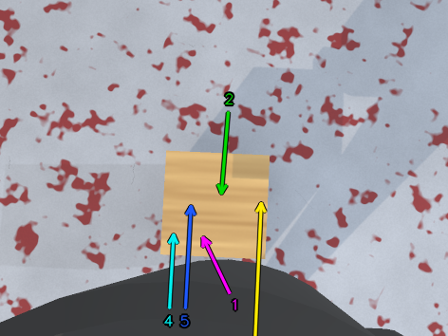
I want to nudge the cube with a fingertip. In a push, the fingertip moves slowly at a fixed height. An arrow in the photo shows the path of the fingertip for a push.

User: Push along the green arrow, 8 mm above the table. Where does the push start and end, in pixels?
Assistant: From (228, 112) to (221, 192)

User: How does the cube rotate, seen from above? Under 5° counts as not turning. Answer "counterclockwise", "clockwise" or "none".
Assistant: none
